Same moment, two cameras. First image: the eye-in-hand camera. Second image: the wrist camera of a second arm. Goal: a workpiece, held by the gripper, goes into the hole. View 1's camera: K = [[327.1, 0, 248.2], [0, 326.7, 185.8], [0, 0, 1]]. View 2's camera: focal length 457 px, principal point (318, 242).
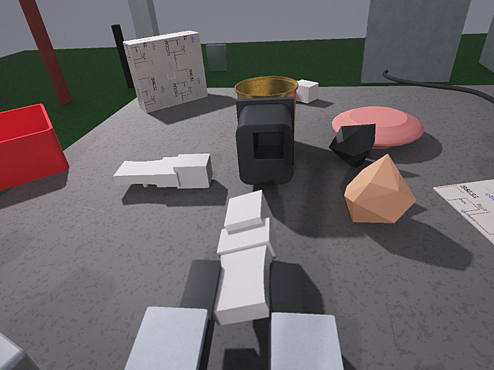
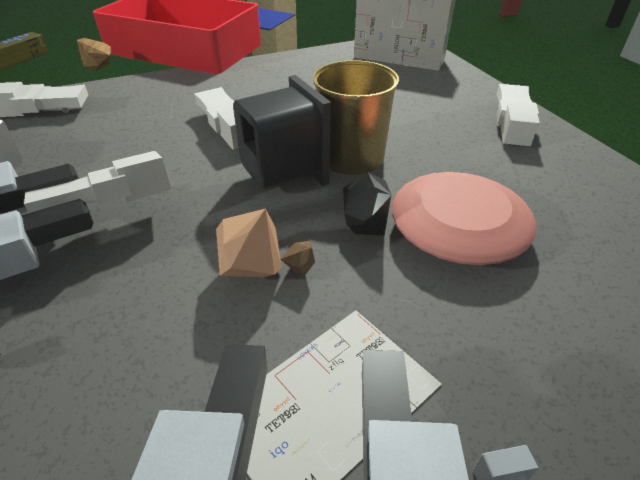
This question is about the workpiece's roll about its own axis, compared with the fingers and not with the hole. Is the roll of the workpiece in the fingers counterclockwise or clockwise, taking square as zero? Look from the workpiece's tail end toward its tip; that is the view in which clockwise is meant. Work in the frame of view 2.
Counterclockwise
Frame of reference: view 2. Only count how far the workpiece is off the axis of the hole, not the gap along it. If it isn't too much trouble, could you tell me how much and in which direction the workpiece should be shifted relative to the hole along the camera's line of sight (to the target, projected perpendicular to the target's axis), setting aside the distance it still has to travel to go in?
15.1 mm toward the camera
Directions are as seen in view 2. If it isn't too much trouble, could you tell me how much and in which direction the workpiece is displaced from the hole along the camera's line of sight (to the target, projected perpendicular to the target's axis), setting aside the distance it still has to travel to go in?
15.1 mm away from the camera
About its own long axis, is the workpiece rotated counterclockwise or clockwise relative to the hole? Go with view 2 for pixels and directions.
Counterclockwise
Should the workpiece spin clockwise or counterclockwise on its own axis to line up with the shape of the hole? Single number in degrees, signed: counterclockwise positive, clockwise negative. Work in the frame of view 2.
-17
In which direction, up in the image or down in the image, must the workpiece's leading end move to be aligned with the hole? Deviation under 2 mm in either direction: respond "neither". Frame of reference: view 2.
Up
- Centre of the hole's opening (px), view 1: (268, 146)
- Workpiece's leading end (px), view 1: (251, 206)
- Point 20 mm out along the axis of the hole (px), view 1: (268, 160)
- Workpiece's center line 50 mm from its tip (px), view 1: (245, 270)
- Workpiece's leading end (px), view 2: (163, 169)
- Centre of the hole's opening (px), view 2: (248, 136)
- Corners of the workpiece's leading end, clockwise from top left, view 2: (155, 151), (162, 157), (171, 188), (164, 180)
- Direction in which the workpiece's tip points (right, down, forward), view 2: [0.87, -0.32, 0.38]
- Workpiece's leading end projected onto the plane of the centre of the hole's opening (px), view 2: (244, 147)
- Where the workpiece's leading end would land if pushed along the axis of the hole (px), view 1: (255, 162)
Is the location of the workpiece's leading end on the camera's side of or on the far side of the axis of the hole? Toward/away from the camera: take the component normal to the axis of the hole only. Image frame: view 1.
Far side
